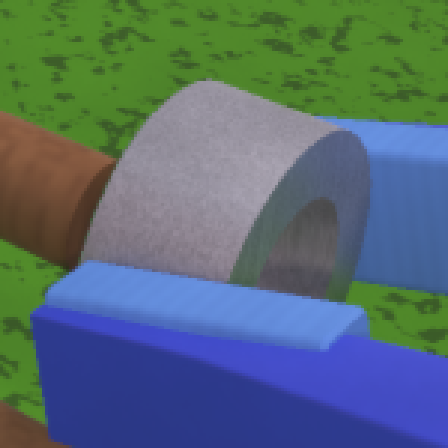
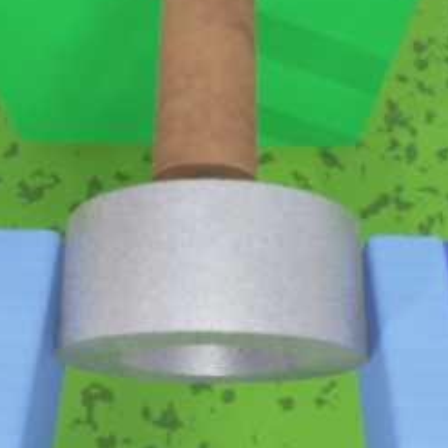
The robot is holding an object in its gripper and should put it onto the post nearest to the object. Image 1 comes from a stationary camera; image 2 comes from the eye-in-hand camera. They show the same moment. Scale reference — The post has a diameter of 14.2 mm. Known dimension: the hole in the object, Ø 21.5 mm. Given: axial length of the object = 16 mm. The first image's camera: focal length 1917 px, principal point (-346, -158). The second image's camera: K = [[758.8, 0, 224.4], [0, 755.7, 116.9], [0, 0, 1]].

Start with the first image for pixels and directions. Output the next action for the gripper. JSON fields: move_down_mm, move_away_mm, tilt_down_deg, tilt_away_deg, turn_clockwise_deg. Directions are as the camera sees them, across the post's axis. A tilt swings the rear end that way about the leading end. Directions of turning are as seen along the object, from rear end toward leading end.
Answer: {"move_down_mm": 1.5, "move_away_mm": -0.6, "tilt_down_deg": 0, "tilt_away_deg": 0, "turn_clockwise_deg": 0}
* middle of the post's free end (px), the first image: (99, 218)
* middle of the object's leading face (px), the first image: (159, 231)
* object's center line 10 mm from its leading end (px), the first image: (239, 267)
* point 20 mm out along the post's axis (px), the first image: (257, 290)
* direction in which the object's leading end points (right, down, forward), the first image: [-0.72, -0.27, 0.64]
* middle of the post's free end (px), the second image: (204, 184)
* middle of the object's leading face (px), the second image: (213, 232)
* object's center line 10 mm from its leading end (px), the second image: (212, 310)
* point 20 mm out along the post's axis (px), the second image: (201, 336)
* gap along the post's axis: 7.0 mm
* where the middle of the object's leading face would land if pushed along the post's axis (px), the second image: (214, 181)
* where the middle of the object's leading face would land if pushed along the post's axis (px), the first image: (106, 208)

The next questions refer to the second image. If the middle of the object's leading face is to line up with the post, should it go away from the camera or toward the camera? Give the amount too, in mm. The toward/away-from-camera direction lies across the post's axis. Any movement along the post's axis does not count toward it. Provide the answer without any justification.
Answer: 0.9 mm away

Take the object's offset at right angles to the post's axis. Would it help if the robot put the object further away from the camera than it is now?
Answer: Yes

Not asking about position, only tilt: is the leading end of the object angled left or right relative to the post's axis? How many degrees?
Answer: 0°
